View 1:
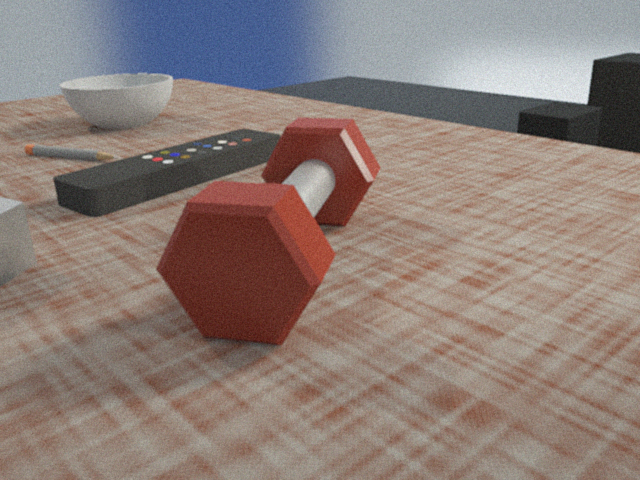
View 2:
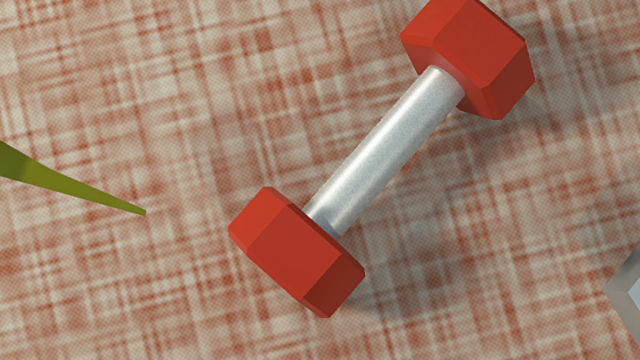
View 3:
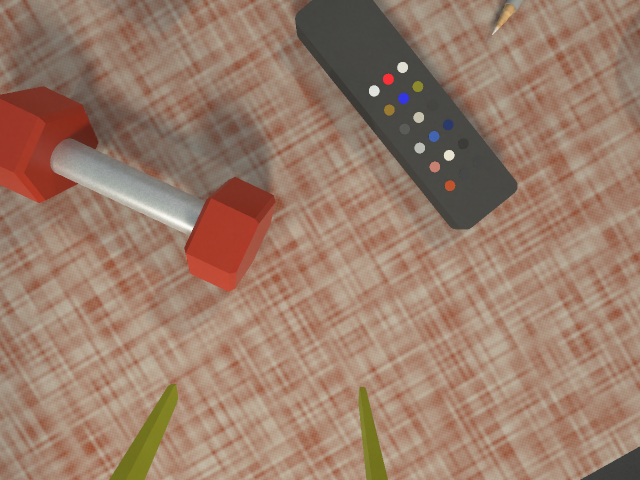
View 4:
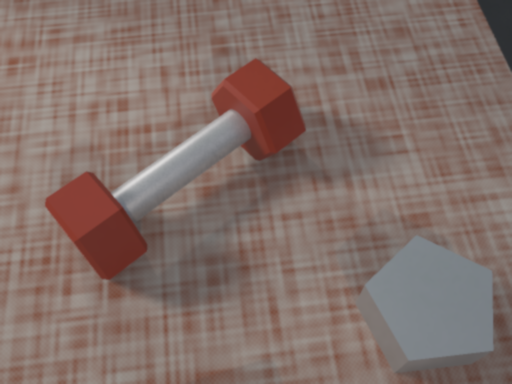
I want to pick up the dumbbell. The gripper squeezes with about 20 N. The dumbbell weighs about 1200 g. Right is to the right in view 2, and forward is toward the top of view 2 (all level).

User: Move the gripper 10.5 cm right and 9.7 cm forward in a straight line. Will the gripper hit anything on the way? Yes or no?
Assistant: No
